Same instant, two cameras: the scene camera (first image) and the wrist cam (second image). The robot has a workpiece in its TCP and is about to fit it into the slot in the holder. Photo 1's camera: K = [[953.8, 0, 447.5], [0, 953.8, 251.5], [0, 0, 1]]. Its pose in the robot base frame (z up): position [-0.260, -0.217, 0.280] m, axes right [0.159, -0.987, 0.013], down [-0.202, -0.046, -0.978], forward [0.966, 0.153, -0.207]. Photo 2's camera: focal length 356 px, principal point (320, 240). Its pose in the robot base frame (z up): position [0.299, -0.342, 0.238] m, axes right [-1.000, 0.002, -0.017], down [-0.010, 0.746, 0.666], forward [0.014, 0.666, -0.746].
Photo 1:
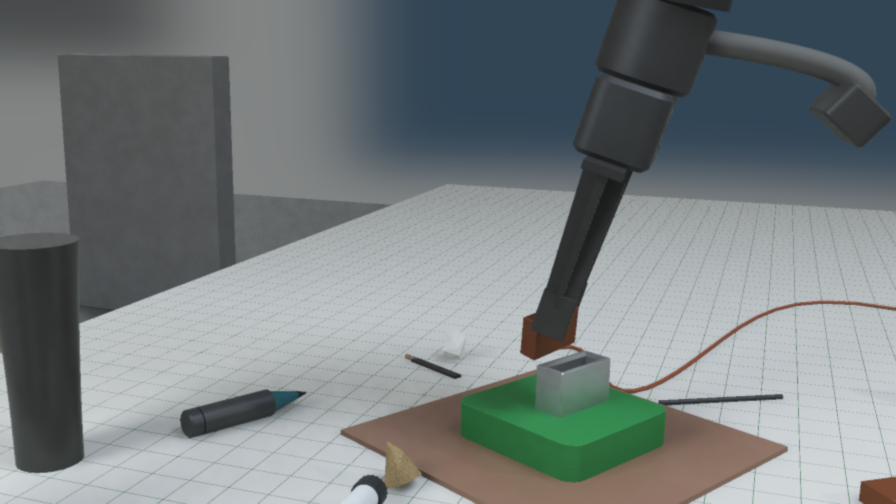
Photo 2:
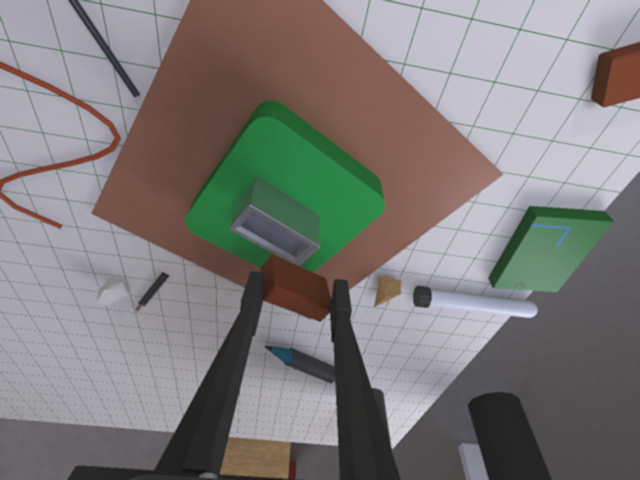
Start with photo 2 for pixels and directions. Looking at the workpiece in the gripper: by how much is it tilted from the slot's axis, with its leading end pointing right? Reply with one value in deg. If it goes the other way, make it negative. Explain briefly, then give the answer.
Leading end at (293, 272)
20 mm back along its center line: (298, 297)
If it were straight, that would be at (291, 299)
The difference has a component of 6.3 px right
At about 1.86 px/mm, that's 6.3 / 1.86 = 3.4 mm
Its tail end leans asin(3.4 / 20) = 10° that way, so its leading end points left
So: -10

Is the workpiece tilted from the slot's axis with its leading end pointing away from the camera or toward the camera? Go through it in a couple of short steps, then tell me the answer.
Leading end at (293, 272)
20 mm back along its center line: (298, 297)
If it were straight, that would be at (291, 299)
The difference has a component of 2.2 px toward the camera
At about 1.18 px/mm, that's 2.2 / 1.18 = 1.9 mm
Its tail end leans asin(1.9 / 20) = 5° that way, so its leading end points away from the camera
So: Away

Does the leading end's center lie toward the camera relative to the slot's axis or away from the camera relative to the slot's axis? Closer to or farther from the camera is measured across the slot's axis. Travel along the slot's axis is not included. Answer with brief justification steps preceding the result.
Photo 2: leading end at (293, 272), slot at (275, 238)
Photo 1: leading end at (547, 348), slot at (574, 361)
Let g be the gap along the axis, d the offset away from photo 2's camera, and s the offset to the right in photo 2
s ≈ 13.0 mm
In photo 2 it looks 17.5 mm out along the axis: 0.67 g + 0.74 d - 0.03 s = 17.5
In photo 1 it looks 6.9 mm out along the axis: 0.95 g + 0.06 d - 0.31 s = 6.9
Solving: g = 10.6 mm, d = 14.6 mm
So: Away

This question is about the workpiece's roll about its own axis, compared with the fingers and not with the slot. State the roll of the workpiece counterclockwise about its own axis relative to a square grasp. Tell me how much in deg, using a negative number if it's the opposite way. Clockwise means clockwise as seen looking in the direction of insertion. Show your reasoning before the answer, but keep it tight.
Across its leading end, its midline runs from (267, 260) to (318, 282)
Square in the fingers, that would run from (262, 273) to (324, 271)
So it's rolled about 31° clockwise
So: -31

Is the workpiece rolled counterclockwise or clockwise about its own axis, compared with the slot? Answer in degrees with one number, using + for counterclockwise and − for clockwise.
+1

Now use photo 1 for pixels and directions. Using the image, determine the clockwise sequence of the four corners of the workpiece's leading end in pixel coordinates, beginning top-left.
(522, 354), (560, 337), (572, 343), (534, 360)

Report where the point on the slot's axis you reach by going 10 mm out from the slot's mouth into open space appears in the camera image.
(574, 346)

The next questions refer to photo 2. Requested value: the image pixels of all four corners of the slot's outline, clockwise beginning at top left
(252, 214), (309, 248), (296, 260), (239, 228)

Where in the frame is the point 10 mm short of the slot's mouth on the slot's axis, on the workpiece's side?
(273, 250)

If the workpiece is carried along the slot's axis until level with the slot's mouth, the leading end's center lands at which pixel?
(295, 259)

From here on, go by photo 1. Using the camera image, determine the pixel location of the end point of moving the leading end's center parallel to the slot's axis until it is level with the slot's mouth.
(547, 365)
